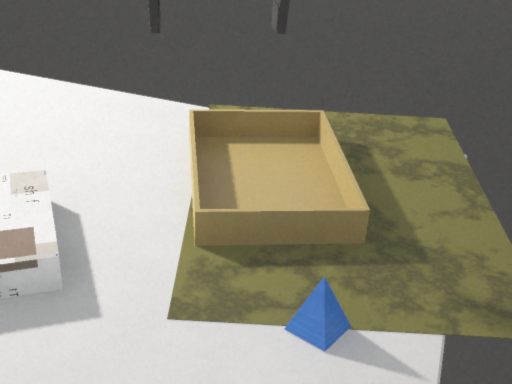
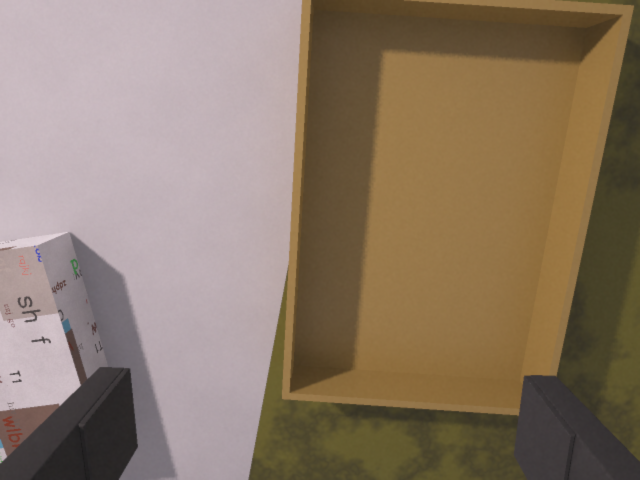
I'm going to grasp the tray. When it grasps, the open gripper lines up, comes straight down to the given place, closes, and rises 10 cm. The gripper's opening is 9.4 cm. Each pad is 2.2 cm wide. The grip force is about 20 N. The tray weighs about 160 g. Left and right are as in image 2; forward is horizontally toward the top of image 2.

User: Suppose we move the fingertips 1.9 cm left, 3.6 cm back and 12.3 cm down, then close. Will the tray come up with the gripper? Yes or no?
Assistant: No
